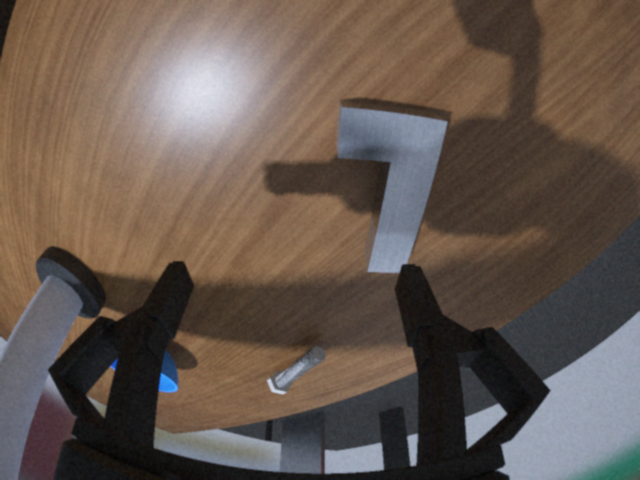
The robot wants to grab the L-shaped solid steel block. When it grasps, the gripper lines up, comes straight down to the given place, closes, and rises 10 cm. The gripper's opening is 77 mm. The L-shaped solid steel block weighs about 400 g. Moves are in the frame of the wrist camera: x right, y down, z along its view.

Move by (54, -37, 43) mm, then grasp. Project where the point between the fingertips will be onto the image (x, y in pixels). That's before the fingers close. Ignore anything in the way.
(403, 194)

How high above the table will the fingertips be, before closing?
11 mm

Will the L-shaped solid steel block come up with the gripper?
Yes.

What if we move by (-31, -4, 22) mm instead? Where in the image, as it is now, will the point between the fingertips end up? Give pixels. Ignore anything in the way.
(227, 259)

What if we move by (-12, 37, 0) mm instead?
(260, 369)

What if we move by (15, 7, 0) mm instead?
(334, 297)
